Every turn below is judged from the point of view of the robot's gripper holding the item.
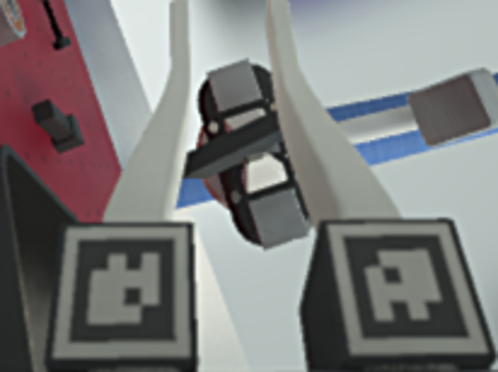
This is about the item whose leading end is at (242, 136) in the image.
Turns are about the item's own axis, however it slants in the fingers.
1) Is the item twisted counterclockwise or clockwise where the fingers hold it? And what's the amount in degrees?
Clockwise, 7 degrees
